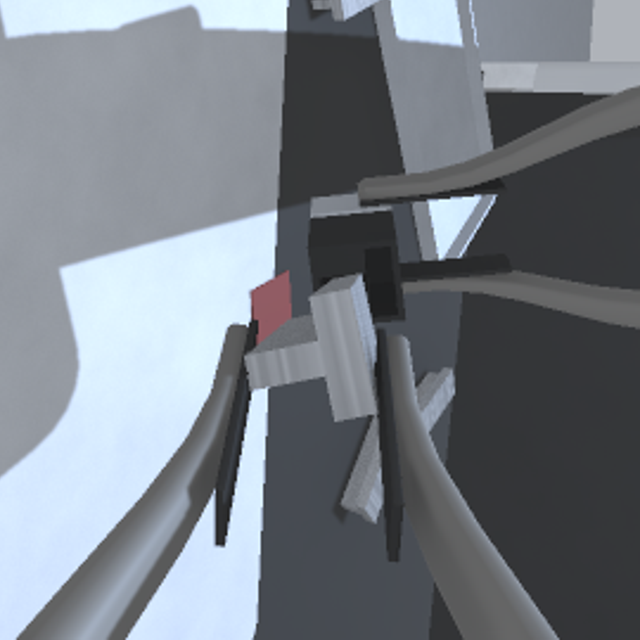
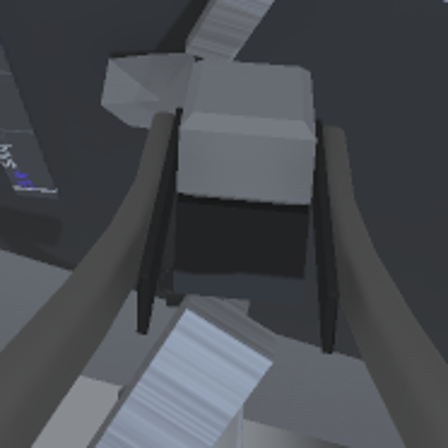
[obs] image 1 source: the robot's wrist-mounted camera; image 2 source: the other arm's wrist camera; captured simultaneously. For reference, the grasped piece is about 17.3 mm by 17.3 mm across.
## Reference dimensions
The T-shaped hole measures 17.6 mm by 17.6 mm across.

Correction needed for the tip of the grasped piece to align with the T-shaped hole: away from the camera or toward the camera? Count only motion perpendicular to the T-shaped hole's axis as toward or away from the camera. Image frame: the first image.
toward

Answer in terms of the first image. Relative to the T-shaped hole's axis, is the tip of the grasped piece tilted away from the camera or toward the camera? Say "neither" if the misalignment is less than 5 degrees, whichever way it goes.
away

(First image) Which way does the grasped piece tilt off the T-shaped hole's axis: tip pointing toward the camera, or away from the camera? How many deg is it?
away, 25.5 degrees

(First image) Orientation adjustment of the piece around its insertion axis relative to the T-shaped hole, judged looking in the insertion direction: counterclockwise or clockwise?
clockwise

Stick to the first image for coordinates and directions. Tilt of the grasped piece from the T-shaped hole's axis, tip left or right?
right

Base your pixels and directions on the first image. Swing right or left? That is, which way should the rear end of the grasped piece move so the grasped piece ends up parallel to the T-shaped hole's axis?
right
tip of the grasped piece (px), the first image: [330, 322]
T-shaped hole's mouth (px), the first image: [357, 284]
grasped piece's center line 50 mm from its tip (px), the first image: [308, 355]
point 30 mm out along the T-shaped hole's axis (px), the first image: [360, 360]
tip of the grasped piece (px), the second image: [237, 299]
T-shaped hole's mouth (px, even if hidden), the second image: [239, 253]
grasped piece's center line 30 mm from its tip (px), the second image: [163, 407]
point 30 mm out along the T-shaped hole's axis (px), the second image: [230, 392]
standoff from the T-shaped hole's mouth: 15.2 mm
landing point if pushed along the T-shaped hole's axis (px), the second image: [241, 229]
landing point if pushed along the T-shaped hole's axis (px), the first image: [331, 287]
